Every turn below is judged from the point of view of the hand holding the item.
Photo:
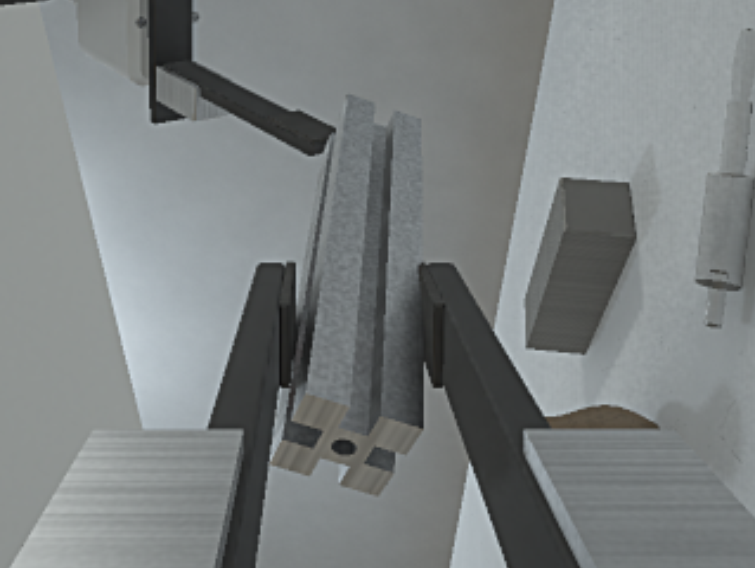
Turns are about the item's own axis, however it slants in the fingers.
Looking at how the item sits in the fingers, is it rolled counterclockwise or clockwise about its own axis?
clockwise
